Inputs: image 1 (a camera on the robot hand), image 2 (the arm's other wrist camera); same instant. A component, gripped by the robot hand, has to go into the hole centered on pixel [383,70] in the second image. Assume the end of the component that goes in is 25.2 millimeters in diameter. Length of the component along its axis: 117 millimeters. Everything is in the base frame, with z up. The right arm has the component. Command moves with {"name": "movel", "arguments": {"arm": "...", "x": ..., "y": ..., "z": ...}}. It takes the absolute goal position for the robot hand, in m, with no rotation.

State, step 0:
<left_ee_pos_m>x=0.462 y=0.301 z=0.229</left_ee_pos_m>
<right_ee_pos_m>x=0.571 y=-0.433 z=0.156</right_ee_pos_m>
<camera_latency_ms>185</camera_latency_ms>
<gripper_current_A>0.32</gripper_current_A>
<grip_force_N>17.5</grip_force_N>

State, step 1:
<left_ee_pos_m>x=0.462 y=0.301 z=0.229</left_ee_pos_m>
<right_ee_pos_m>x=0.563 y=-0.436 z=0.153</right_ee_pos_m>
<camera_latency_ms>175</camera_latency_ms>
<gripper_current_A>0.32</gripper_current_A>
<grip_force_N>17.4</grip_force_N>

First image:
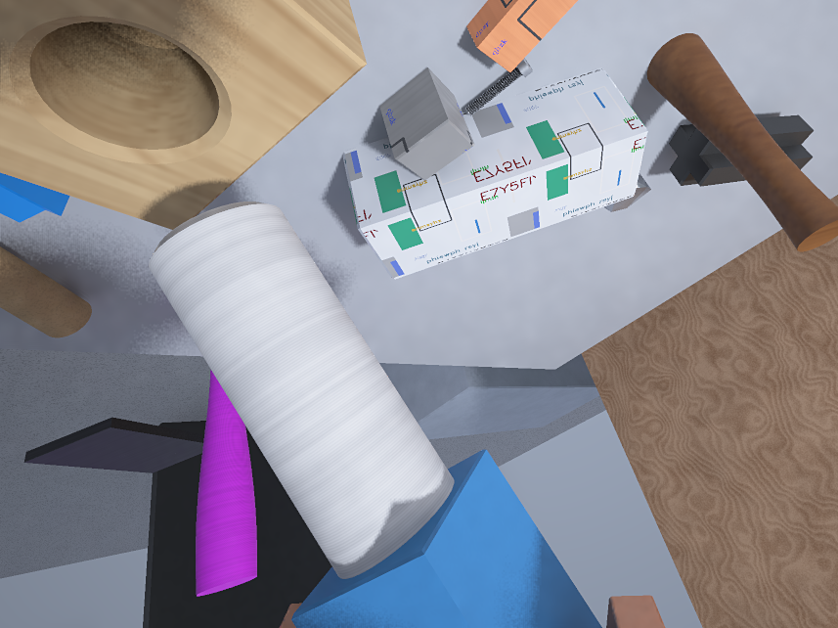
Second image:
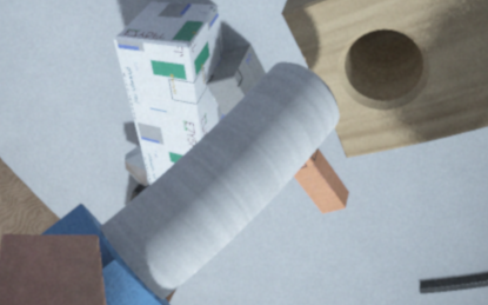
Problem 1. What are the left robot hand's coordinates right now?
x=0.462 y=0.301 z=0.229
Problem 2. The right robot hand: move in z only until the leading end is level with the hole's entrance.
{"name": "movel", "arguments": {"arm": "right", "x": 0.563, "y": -0.436, "z": 0.139}}
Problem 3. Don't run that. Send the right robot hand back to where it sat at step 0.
{"name": "movel", "arguments": {"arm": "right", "x": 0.571, "y": -0.433, "z": 0.156}}
